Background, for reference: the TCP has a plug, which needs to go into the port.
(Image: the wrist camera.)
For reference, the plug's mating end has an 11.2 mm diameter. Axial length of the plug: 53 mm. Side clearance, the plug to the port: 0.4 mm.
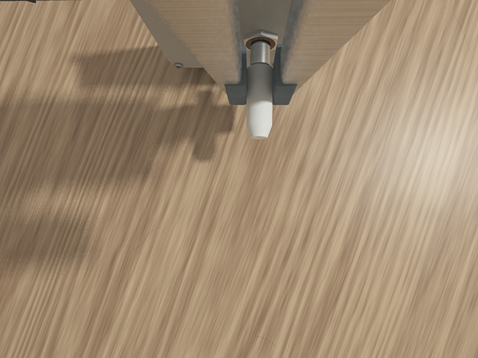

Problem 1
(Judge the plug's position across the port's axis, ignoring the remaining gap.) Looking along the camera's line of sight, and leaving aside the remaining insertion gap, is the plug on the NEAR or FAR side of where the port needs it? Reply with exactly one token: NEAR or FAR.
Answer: NEAR
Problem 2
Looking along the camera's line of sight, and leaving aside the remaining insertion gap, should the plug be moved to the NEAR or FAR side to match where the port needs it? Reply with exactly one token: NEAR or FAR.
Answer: FAR
